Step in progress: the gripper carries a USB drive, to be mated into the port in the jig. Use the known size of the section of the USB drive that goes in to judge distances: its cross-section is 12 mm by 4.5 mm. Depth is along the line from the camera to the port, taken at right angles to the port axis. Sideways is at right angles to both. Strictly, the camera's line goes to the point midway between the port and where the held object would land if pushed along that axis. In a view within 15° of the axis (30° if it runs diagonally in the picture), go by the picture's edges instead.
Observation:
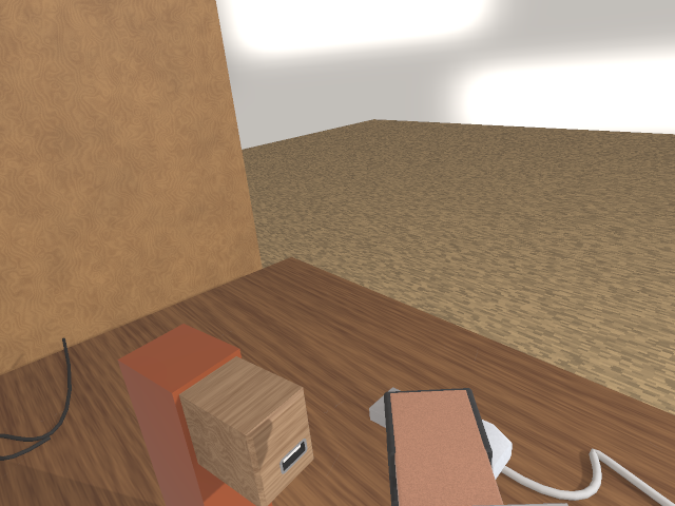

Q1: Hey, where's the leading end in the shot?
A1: (381, 402)

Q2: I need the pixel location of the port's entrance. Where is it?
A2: (293, 455)

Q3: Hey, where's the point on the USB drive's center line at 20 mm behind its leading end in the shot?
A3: (438, 430)

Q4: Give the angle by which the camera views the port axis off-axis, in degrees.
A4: 57

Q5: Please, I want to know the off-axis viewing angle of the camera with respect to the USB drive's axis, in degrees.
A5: 60

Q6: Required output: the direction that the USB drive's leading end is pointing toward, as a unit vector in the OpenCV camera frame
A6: [-0.74, -0.18, 0.65]

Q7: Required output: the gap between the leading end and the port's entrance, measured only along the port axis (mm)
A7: 41.9

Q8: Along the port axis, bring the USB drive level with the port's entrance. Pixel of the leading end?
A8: (283, 360)

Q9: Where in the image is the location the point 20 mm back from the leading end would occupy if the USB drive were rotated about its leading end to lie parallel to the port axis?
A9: (440, 428)

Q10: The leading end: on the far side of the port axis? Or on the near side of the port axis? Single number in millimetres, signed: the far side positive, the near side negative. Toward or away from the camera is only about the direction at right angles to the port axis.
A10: -32.5

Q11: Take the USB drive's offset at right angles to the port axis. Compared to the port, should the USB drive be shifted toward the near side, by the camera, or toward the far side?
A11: Toward the far side, 32.5 mm.

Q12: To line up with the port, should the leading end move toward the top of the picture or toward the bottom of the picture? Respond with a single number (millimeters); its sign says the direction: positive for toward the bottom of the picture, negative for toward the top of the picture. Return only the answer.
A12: 28.3

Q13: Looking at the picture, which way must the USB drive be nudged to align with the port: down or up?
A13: Down
